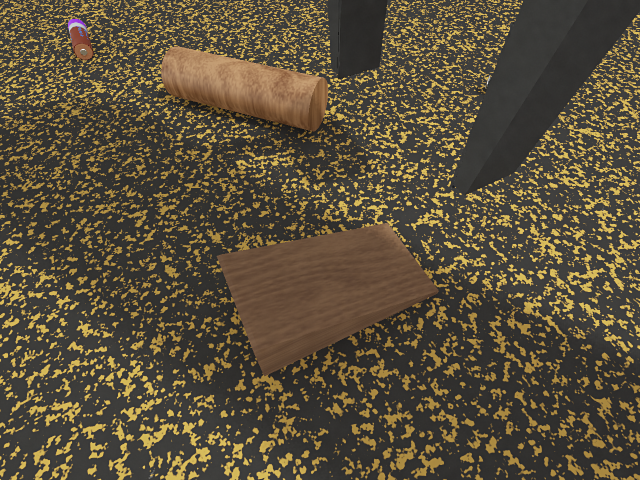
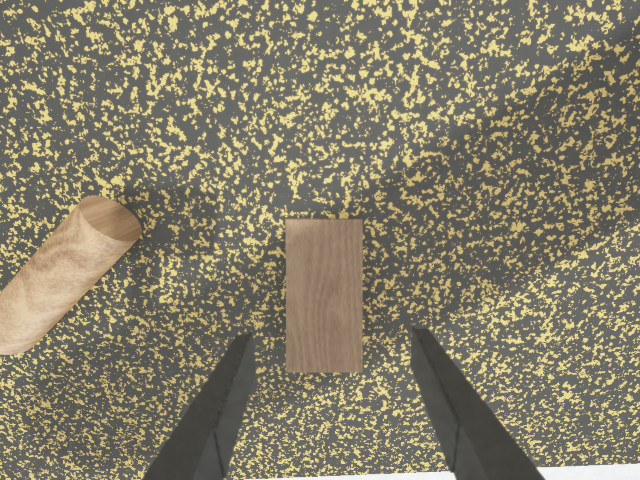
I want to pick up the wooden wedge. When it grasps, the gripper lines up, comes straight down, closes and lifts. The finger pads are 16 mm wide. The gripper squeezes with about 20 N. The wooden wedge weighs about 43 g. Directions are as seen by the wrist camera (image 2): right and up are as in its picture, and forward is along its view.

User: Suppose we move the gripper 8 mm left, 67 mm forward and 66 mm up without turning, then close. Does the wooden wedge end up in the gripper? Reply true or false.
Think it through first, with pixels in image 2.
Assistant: Open fingertips: (265, 195) and (363, 190)
Their height above the table: 11 mm
Way in: clear.
Between the pads: nothing. They close 35 mm to the side of it.
Answer: false

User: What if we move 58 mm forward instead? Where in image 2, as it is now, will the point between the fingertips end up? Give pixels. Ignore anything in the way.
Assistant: (328, 311)

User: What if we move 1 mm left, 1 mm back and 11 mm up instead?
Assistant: (328, 318)

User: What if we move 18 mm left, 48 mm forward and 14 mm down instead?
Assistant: (292, 344)

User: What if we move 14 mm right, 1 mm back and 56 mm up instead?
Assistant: (372, 192)

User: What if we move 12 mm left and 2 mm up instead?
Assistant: (298, 342)

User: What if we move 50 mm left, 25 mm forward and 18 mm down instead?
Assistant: (215, 371)

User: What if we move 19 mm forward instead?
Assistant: (330, 332)
